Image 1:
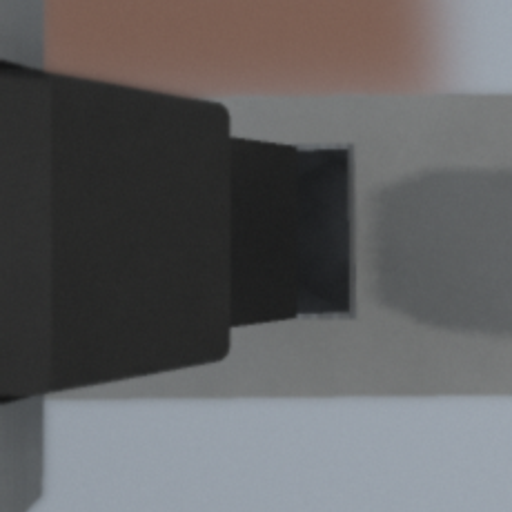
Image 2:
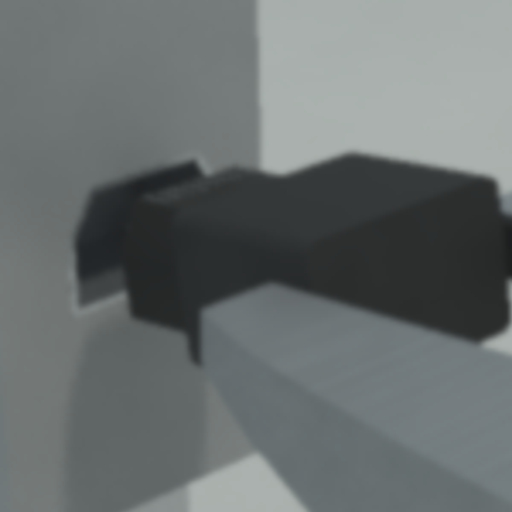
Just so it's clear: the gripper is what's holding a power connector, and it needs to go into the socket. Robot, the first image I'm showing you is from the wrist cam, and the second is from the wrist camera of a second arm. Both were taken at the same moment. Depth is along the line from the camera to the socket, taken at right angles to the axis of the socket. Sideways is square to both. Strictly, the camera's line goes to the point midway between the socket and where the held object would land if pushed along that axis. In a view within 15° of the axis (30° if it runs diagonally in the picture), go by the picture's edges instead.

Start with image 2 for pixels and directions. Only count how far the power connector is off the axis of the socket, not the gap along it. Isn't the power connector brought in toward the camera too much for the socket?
Yes
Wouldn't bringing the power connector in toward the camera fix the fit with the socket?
No
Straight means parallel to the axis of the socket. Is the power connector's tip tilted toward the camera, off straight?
No.
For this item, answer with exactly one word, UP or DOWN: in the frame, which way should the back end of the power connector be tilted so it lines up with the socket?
DOWN
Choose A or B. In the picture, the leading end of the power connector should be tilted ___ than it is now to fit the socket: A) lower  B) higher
B
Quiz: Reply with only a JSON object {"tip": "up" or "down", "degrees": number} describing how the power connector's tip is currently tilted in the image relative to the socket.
{"tip": "down", "degrees": 8}
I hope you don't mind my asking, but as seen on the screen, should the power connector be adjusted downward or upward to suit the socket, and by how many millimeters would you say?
Downward, 1.1 mm
